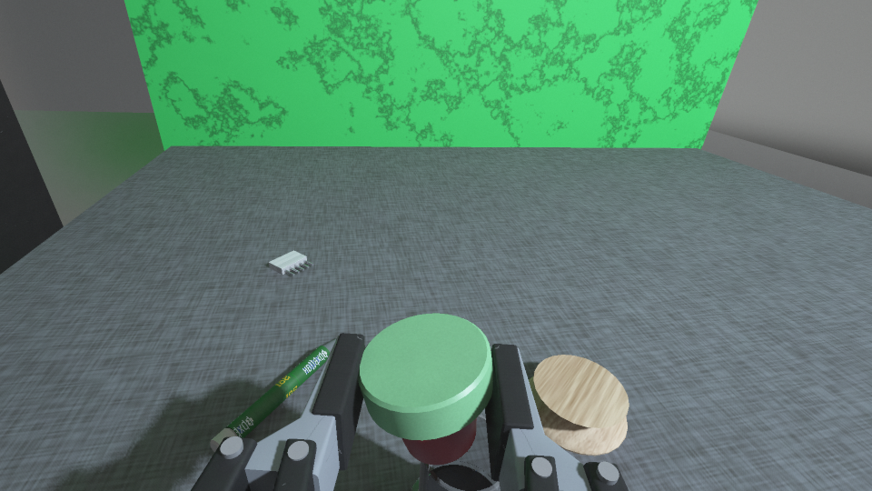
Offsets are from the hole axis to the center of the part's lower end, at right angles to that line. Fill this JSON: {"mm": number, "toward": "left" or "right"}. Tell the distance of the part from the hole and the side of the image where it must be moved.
{"mm": 10.3, "toward": "right"}
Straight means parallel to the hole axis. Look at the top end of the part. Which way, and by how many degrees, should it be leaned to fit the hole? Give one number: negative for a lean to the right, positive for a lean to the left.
-12°
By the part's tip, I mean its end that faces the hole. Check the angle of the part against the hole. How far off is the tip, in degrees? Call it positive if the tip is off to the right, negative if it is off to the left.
+12°
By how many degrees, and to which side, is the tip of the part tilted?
12° to the right
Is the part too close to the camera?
Yes.
